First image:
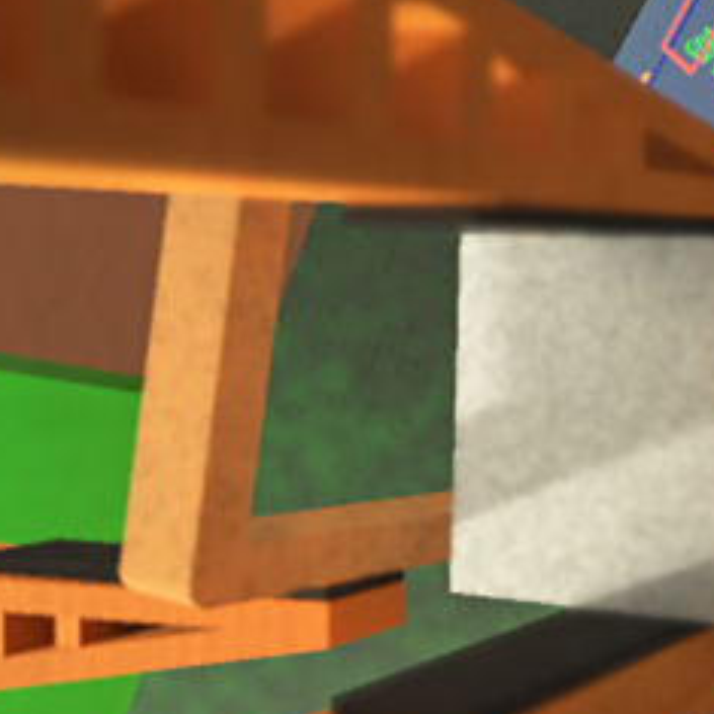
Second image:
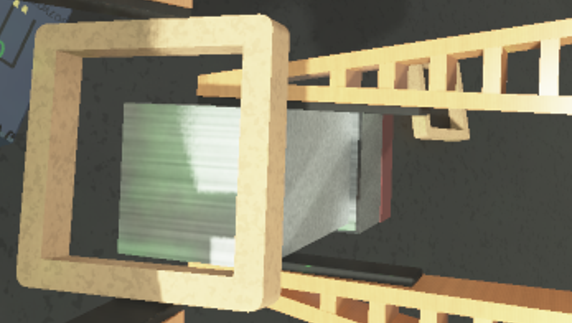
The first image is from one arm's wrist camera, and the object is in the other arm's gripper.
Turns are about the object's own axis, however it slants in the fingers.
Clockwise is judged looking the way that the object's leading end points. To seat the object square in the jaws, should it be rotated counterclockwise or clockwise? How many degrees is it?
clockwise, 2 deg
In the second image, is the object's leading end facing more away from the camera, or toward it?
away
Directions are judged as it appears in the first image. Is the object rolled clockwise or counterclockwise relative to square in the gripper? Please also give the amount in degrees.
clockwise, 2 deg
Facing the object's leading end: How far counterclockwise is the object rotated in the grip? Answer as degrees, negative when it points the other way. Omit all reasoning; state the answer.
-2
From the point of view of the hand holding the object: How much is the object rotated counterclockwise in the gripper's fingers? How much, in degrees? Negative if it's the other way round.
2
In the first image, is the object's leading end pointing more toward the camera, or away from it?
toward
